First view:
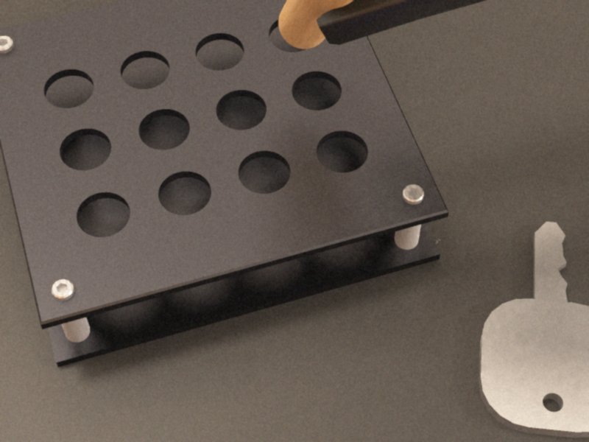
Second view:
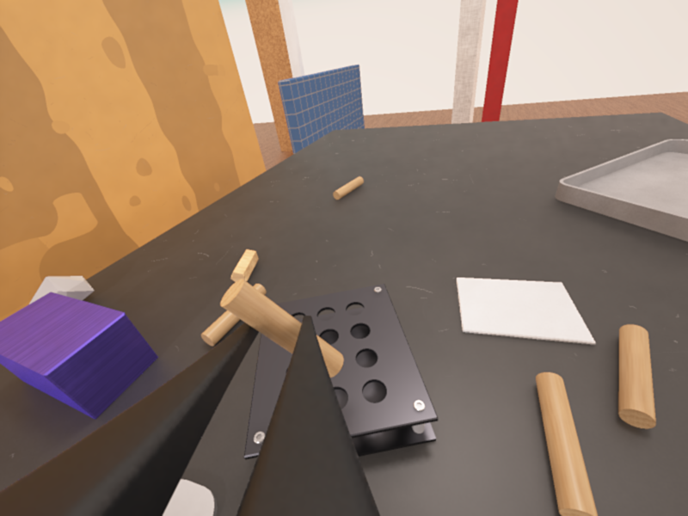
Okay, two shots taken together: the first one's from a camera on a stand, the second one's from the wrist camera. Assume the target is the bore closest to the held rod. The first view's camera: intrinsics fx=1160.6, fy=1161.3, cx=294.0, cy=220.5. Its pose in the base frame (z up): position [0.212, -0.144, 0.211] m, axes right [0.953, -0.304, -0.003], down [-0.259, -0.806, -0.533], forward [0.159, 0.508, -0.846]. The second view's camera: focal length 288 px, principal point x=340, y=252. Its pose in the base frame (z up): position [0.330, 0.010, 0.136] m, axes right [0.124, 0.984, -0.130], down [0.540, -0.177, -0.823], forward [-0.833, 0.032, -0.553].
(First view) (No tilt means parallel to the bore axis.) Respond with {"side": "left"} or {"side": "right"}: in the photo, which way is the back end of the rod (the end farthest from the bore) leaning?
{"side": "right"}
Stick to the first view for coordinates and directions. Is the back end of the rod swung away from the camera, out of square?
No
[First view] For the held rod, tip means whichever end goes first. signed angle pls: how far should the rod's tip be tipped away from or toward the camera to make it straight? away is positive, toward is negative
-30°
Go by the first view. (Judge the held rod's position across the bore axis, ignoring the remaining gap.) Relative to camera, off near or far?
Far
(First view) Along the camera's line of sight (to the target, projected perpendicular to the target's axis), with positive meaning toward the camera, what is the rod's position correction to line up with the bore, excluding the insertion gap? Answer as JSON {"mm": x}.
{"mm": 1.2}
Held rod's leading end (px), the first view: x=304, y=23
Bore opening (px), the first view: x=316, y=90
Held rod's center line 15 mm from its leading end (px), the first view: x=314, y=6
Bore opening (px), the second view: x=335, y=398
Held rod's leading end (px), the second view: x=333, y=364
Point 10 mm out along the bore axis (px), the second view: x=332, y=384
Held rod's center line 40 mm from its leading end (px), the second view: x=255, y=308
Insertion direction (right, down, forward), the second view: [0.13, 0.82, 0.55]
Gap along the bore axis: 19.6 mm
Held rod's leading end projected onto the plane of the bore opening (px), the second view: x=339, y=392
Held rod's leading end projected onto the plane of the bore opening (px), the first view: x=303, y=86
